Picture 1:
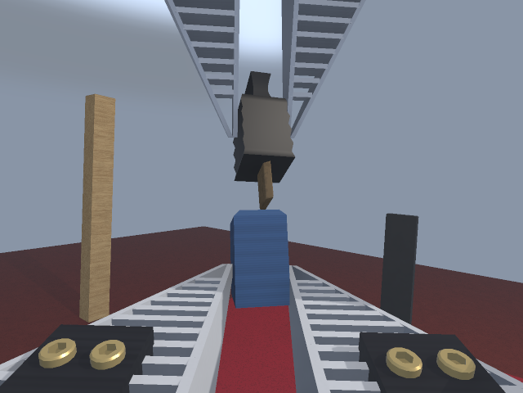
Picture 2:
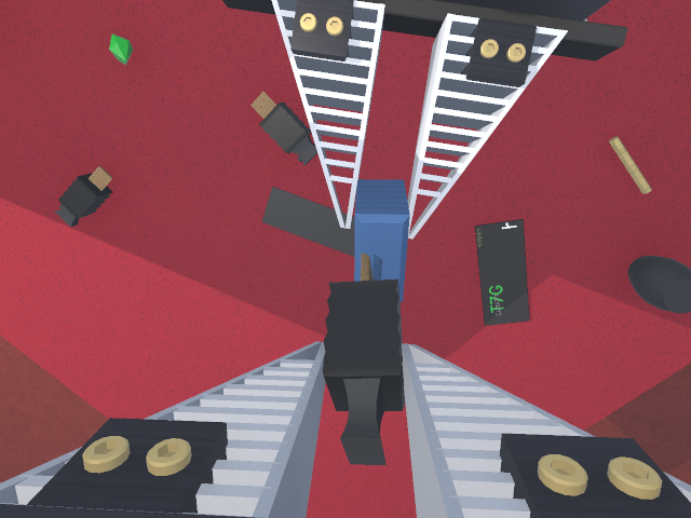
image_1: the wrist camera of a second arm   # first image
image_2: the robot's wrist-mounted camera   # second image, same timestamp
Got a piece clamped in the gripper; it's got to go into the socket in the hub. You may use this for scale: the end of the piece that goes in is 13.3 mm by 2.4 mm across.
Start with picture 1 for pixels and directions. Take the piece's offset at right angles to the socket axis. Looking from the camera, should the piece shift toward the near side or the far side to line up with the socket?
Far side
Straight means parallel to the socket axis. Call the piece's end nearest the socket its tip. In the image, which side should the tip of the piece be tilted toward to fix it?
Left
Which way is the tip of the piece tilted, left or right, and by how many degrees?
Right, 2 degrees
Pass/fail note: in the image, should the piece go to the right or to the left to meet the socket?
To the left
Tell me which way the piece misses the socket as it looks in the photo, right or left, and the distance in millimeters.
Right, 4 millimeters
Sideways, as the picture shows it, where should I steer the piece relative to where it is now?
Further left
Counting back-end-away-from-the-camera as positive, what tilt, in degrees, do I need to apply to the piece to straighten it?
-15 degrees
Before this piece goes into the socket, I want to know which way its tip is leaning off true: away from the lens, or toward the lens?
Toward the lens
